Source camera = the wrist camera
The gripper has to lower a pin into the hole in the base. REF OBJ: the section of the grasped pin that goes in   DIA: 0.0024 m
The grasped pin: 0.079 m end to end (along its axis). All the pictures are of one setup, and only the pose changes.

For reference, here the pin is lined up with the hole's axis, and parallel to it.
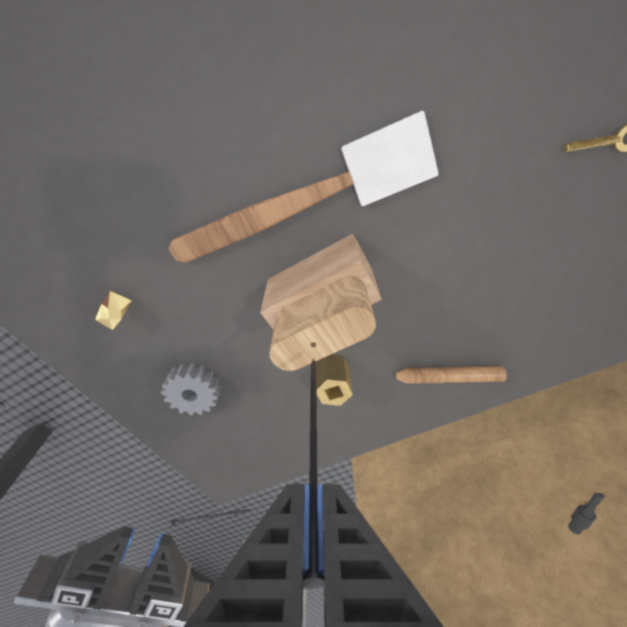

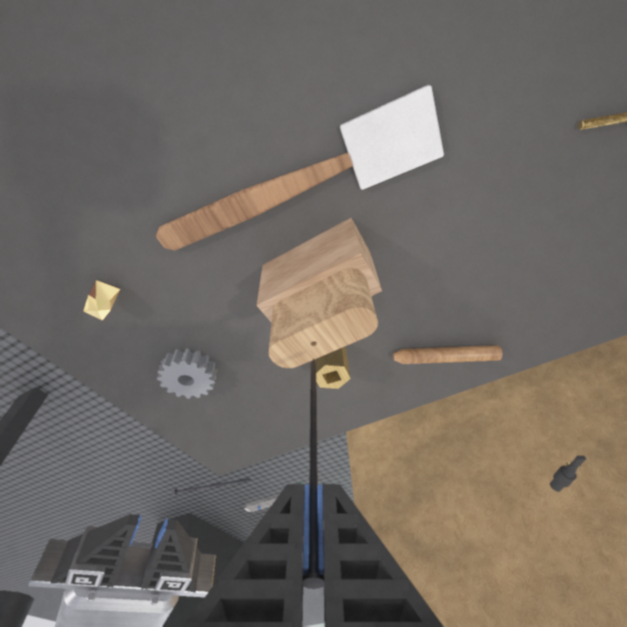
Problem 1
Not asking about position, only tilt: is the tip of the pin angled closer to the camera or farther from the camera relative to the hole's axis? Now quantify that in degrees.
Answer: farther, 7°

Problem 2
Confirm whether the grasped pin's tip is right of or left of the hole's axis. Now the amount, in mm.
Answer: left, 0.4 mm
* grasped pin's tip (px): [313, 358]
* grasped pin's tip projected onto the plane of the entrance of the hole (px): [313, 347]
